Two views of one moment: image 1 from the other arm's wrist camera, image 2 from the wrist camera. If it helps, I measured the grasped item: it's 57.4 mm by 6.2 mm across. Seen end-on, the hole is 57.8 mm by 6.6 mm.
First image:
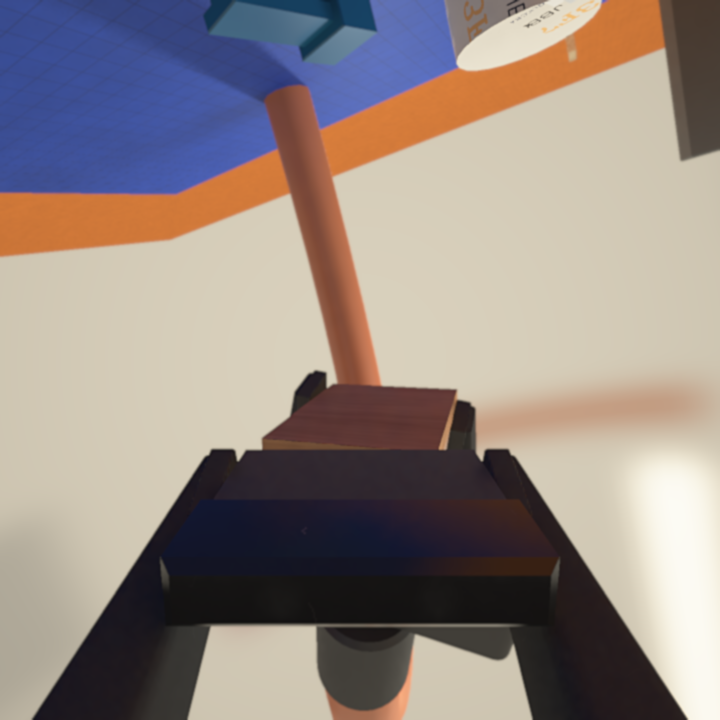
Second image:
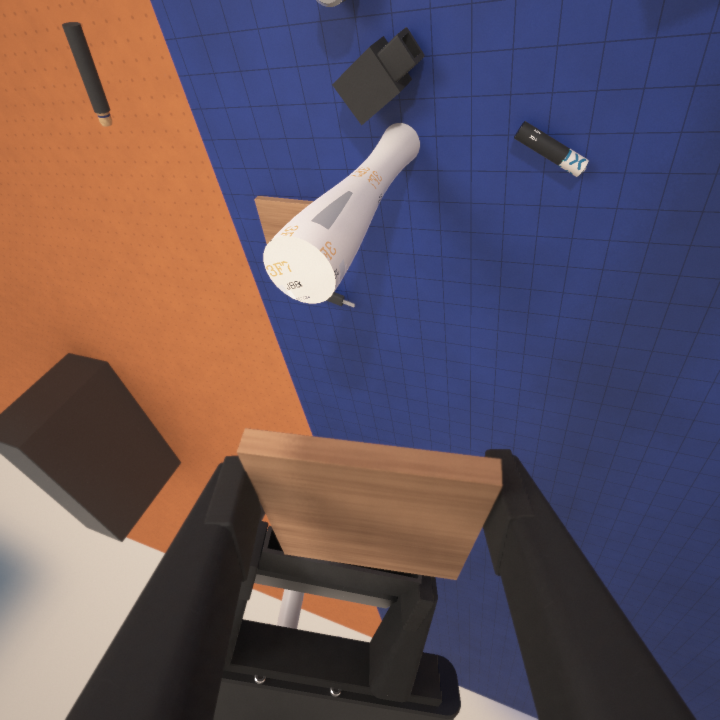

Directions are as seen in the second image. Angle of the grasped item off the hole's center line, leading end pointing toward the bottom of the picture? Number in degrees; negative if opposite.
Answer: 4
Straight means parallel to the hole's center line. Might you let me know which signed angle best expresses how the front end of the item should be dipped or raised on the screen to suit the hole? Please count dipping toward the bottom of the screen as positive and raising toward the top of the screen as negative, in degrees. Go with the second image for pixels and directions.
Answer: -4°
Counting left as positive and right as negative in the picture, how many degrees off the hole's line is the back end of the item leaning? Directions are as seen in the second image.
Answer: 15°
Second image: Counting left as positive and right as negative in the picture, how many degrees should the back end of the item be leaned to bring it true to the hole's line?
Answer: -15°
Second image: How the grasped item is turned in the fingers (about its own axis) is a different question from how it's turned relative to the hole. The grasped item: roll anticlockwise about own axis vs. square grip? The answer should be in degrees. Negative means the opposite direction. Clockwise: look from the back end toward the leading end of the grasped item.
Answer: -9
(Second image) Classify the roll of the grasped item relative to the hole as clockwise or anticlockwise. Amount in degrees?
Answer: 1 degree clockwise
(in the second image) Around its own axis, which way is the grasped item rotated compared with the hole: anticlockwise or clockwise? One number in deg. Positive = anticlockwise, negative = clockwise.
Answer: -1
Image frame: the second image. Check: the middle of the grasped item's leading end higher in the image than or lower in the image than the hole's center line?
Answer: lower
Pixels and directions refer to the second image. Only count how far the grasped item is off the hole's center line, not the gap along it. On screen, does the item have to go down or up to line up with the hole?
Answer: Up
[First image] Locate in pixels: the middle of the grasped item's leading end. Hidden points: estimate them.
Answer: (345,454)
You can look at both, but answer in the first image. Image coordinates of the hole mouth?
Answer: (359,466)
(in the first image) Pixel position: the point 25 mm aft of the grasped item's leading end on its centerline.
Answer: (365,427)
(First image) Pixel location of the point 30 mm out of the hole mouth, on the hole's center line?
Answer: (359,430)
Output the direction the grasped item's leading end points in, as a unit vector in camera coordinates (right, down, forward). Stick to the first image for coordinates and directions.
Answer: [-0.27, 0.20, -0.94]
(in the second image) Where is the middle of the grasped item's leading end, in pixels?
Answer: (370,557)
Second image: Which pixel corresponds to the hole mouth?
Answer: (345,554)
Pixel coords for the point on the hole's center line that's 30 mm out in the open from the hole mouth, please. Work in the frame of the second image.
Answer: (365,532)
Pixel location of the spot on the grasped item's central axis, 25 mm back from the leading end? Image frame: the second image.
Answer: (369,531)
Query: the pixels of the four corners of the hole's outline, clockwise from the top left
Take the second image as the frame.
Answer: (271,529), (419,560), (418,578), (267,548)
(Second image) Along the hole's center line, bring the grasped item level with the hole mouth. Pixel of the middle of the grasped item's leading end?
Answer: (355,570)
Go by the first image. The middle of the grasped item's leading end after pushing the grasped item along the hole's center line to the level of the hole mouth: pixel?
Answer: (342,482)
